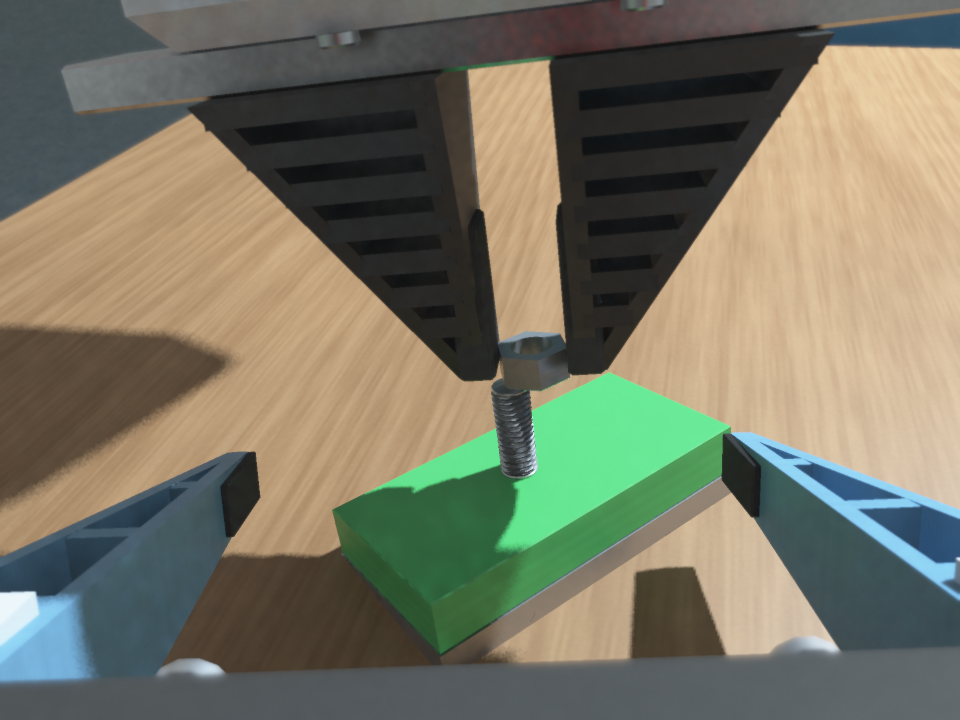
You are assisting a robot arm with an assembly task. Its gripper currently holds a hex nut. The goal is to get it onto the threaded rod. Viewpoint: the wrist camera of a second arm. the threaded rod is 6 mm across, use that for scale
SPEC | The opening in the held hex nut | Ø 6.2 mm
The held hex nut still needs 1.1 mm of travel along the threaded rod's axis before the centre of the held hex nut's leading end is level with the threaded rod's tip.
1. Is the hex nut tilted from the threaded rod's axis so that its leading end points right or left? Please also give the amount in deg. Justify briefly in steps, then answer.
Leading end at [534, 376]
10 mm back along its center line: [528, 314]
If it were straight, that would be at [528, 315]
The difference has a component of 0.1 px left
At about 6.95 px/mm, that's 0.1 / 6.95 = 0.0 mm
Its tail end leans asin(0.0 / 10) = 0° that way
Answer: 0°
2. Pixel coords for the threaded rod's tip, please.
[509, 385]
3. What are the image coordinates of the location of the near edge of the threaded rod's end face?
[510, 394]
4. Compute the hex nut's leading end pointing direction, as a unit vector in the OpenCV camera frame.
[0.12, 0.90, 0.42]
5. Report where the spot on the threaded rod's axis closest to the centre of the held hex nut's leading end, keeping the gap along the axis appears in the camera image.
[508, 378]
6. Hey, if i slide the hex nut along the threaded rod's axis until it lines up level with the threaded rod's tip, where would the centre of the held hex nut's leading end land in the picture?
[535, 382]
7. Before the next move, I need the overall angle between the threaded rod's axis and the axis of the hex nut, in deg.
2
